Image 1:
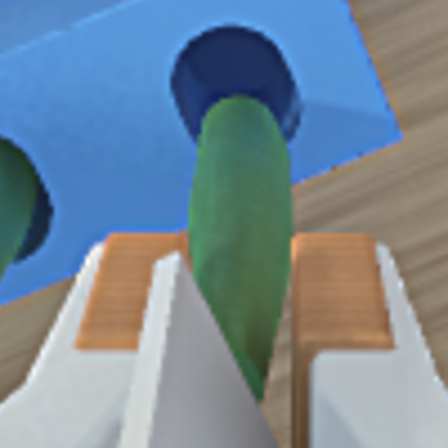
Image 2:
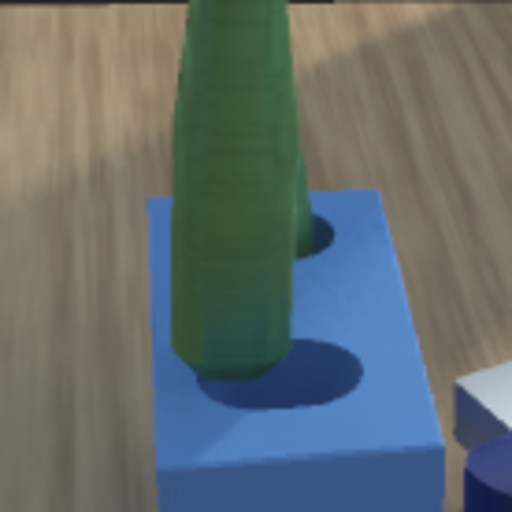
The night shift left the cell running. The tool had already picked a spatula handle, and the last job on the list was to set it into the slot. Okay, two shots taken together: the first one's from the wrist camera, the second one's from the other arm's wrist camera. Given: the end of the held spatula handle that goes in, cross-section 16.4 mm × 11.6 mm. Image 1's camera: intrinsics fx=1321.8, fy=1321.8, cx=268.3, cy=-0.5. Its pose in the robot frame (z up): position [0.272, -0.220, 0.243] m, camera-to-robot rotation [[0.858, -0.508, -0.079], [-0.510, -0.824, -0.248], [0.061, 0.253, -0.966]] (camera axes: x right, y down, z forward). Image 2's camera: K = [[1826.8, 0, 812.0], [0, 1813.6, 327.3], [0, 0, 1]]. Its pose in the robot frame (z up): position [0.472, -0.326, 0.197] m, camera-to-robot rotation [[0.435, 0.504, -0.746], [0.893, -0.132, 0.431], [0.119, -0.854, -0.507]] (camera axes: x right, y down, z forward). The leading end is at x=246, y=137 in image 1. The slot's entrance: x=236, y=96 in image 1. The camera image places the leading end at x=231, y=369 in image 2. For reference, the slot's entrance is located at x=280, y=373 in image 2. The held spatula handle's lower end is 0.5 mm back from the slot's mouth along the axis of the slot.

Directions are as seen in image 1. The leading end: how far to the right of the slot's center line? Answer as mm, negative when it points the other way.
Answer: 0.7

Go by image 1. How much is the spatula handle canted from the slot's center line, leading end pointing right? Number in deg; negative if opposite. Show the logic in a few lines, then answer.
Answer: Leading end at x=246, y=137
50 mm back along its center line: x=239, y=270
If it were straight, that would be at x=264, y=285
The difference has a component of 23.5 px left
At about 8.37 px/mm, that's 23.5 / 8.37 = 2.8 mm
Its rear end leans asin(2.8 / 50) = 3° that way, so its leading end points right
Answer: 3

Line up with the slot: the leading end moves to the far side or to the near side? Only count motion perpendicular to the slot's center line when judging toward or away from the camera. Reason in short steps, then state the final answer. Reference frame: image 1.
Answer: Image 1: leading end at x=246, y=137, slot at x=236, y=96
Image 2: leading end at x=231, y=369, slot at x=280, y=373
Let g be the gap along the axis, d the offset away from image 1's camera, and s the offset to the right in image 1
s ≈ 0.7 mm
In image 1 it looks 6.6 mm out along the axis: 0.32 g + 0.95 d - 0.01 s = 6.6
In image 2 it looks 0.9 mm out along the axis: 0.84 g + 0.13 d - 0.53 s = 0.9
Solving: g = 0.5 mm, d = 6.8 mm
Answer: Near side

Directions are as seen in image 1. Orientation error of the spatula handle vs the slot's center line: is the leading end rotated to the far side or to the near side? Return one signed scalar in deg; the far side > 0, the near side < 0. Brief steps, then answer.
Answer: Leading end at x=246, y=137
50 mm back along its center line: x=239, y=270
If it were straight, that would be at x=264, y=285
The difference has a component of 17.1 px to the near side
At about 7.63 px/mm, that's 17.1 / 7.63 = 2.2 mm
Its rear end leans asin(2.2 / 50) = 3° that way, so its leading end points to the far side
Answer: 3

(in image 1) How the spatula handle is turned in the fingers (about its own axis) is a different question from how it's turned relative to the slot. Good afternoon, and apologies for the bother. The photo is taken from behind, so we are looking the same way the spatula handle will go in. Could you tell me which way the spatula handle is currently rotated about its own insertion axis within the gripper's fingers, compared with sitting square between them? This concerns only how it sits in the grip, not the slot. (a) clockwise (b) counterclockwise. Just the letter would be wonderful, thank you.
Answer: b

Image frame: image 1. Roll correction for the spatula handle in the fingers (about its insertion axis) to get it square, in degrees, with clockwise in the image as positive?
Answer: 25°
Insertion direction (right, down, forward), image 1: [-0.06, -0.25, 0.97]
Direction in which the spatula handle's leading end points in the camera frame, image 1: [0.00, -0.22, 0.98]
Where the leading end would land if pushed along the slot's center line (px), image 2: x=231, y=372
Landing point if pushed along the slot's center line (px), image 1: x=246, y=136
